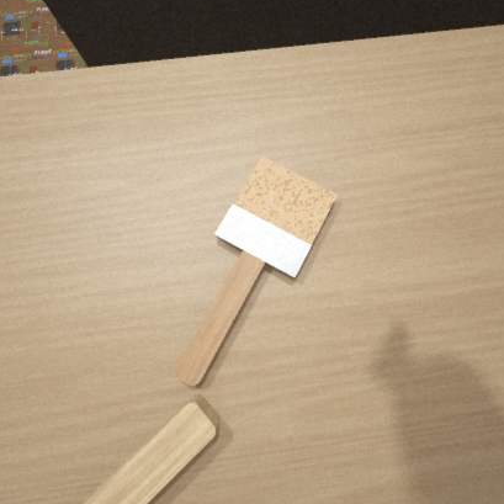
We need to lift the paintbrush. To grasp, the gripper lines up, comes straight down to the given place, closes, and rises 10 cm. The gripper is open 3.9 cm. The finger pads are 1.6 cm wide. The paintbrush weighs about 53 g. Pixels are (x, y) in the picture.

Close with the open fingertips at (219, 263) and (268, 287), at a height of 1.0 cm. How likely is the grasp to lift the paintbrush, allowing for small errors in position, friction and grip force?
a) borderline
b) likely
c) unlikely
a
